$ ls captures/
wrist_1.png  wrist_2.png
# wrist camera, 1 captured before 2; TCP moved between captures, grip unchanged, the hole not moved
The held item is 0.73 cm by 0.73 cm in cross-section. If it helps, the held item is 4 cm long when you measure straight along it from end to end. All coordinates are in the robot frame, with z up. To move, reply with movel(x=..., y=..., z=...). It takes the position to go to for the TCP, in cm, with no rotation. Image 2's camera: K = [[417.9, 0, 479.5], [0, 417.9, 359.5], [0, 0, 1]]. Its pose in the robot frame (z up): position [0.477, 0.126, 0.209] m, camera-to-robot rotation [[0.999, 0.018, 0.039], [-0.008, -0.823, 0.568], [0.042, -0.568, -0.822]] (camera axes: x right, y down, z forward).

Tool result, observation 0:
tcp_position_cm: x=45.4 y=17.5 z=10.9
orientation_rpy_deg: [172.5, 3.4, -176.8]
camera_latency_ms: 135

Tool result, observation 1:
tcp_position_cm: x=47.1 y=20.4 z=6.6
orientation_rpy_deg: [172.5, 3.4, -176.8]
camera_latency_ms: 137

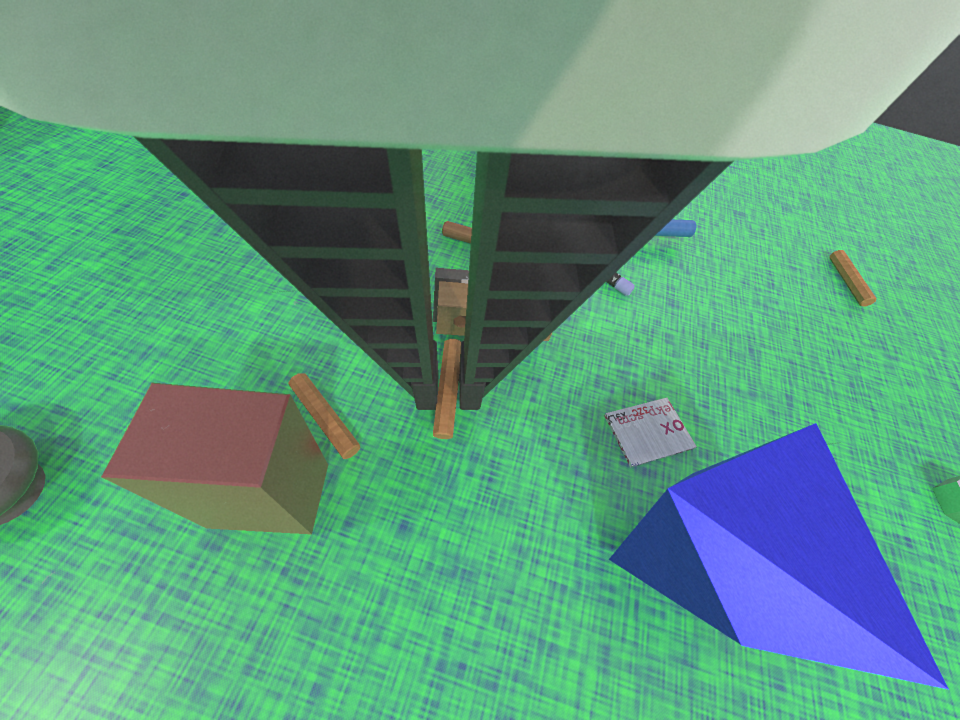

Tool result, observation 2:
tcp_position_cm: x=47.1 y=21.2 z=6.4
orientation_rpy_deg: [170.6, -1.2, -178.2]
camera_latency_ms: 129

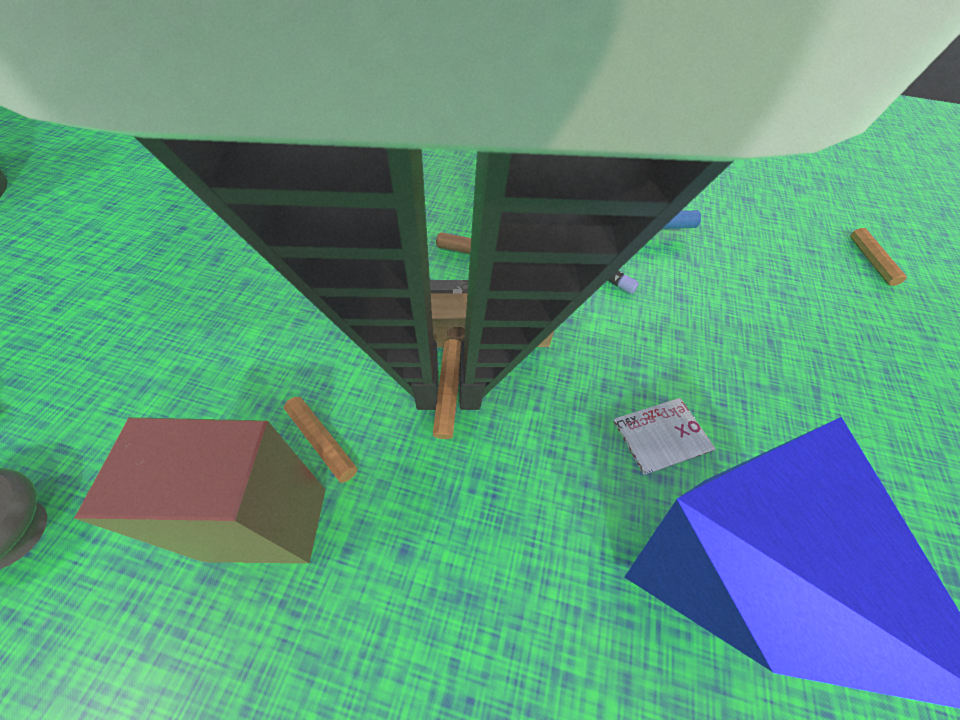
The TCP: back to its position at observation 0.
movel(x=45.4, y=17.5, z=10.9)
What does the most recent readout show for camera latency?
129 ms
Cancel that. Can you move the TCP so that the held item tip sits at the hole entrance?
movel(x=47.2, y=21.4, z=6.8)
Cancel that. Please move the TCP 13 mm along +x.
movel(x=48.4, y=21.2, z=6.4)
